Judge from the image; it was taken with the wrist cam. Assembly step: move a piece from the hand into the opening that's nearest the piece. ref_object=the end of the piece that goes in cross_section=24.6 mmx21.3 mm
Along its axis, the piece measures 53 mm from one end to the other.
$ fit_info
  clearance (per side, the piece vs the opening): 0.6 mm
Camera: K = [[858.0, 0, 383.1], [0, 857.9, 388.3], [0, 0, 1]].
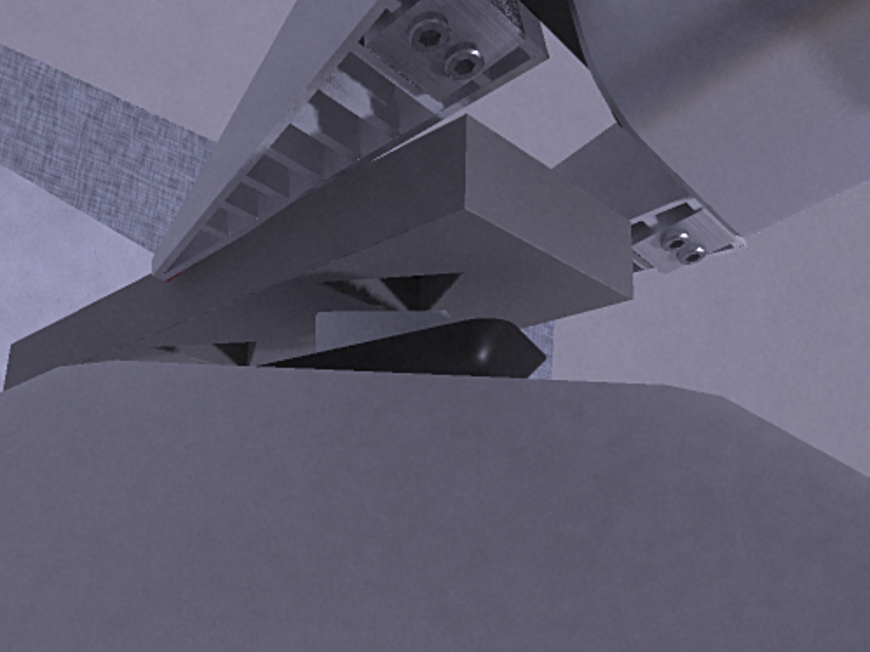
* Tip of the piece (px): (381,325)
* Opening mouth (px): (398,294)
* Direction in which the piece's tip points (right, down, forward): [-0.03, -0.95, 0.31]
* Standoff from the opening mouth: 5 mm
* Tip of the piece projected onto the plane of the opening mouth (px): (382,299)
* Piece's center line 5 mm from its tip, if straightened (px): (379,350)

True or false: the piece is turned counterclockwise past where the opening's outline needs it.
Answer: False

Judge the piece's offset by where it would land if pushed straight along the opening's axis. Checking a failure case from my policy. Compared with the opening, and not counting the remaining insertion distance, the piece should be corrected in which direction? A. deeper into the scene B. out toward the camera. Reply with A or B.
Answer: B

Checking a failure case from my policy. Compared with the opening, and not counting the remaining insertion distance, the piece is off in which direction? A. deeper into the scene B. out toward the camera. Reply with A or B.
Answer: A

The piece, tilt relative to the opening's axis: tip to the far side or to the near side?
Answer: Far side

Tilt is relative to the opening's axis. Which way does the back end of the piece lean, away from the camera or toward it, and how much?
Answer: Toward the camera, 3 degrees.

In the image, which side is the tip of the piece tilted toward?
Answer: Left

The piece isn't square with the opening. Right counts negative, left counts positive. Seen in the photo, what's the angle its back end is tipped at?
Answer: -4°
